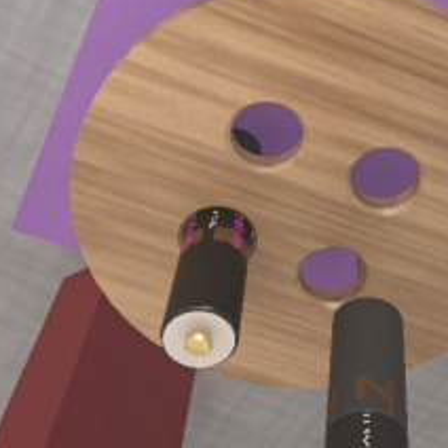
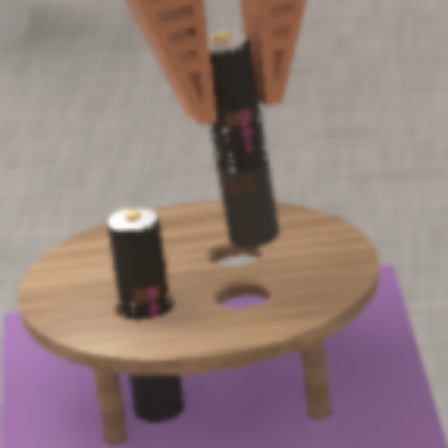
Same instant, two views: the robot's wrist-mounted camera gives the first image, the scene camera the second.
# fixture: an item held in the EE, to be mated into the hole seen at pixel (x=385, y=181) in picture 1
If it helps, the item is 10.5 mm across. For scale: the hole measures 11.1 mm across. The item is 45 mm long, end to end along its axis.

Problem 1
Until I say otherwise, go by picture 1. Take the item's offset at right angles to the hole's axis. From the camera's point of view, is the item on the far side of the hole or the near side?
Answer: The far side
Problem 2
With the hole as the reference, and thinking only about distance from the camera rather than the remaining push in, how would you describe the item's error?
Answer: Further from the camera than the target
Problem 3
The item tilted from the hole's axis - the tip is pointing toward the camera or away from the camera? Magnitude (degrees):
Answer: 3° toward
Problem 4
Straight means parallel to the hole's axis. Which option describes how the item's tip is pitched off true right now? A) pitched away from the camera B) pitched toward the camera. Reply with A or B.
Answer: B
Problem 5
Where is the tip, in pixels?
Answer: [367, 321]
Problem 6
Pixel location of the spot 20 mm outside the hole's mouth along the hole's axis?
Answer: [400, 276]
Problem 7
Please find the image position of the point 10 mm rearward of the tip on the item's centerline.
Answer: [367, 383]
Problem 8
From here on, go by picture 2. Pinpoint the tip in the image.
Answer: [254, 236]
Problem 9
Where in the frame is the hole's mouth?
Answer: [235, 253]
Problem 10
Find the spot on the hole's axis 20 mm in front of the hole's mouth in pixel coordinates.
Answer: [225, 165]
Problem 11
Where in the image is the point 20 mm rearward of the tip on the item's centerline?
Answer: [240, 149]
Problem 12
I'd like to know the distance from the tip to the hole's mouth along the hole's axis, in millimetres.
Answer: 10.8
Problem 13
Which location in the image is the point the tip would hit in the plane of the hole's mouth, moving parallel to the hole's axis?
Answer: [260, 284]
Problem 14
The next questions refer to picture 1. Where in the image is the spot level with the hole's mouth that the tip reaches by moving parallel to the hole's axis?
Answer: [363, 268]
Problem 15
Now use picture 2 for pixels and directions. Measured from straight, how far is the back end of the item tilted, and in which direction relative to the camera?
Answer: 5°, toward the camera
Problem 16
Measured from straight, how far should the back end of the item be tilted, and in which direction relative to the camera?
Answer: 5°, away from the camera
